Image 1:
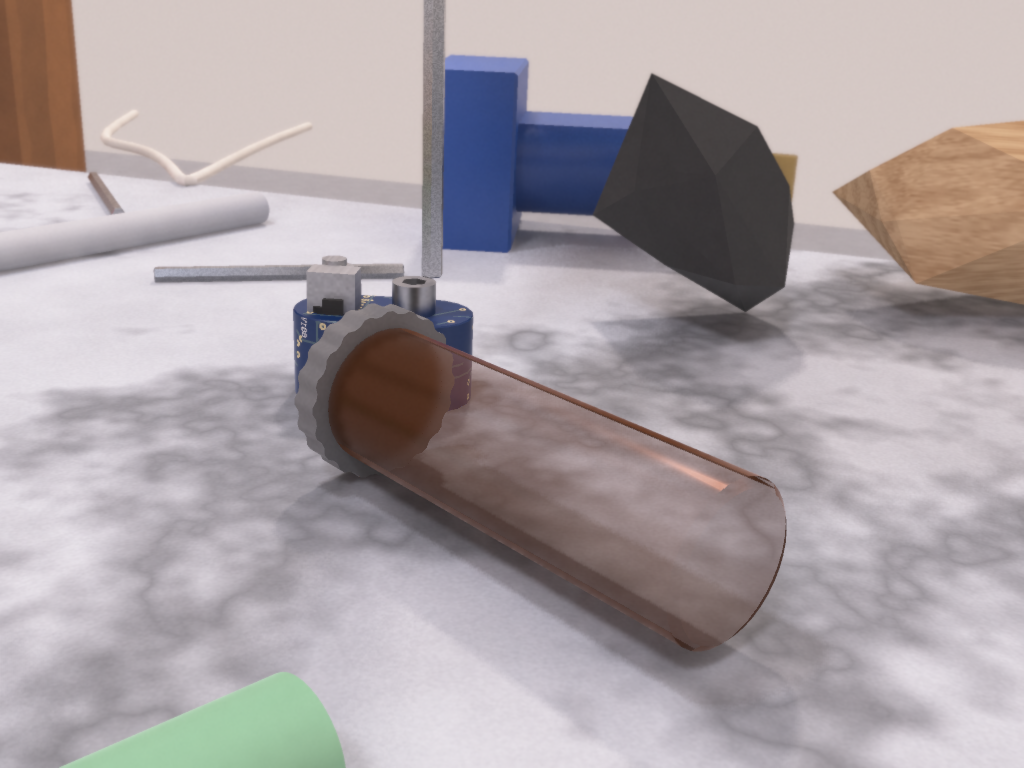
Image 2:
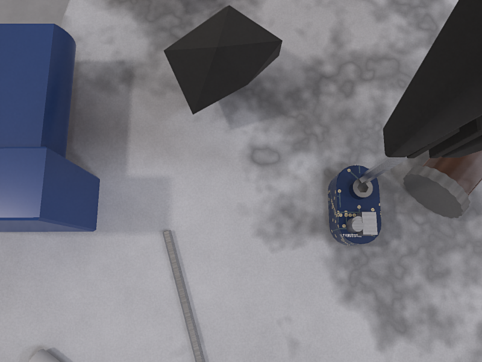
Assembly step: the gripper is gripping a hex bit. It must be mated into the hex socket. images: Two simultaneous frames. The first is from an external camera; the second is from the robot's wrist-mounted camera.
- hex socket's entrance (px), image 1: (414, 281)
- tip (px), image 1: (432, 276)
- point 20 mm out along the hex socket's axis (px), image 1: (415, 180)
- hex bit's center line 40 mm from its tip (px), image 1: (434, 64)
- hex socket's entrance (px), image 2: (362, 187)
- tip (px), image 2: (363, 179)
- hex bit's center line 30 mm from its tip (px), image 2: (390, 161)
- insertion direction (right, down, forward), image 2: [0.00, 0.21, 0.98]
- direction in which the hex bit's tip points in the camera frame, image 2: [0.00, 0.20, 0.98]
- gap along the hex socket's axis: 1 mm
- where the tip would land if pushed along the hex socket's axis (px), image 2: (362, 179)
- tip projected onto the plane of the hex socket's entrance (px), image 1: (431, 283)
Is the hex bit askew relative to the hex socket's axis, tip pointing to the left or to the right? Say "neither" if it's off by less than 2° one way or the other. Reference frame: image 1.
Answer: neither
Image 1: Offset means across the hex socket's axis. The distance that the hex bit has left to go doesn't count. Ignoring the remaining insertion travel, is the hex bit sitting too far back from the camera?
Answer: No.
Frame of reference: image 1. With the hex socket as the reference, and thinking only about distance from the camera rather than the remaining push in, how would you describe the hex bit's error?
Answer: Closer to the camera than the target
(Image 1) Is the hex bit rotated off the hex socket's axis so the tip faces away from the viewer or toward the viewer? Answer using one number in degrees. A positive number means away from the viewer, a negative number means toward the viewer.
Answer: 0
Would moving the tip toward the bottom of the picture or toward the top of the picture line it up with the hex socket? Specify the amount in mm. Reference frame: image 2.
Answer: down, 4 mm
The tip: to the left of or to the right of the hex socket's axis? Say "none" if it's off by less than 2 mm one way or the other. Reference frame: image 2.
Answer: none
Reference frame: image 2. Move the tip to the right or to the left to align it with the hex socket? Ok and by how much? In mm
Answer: 0 mm
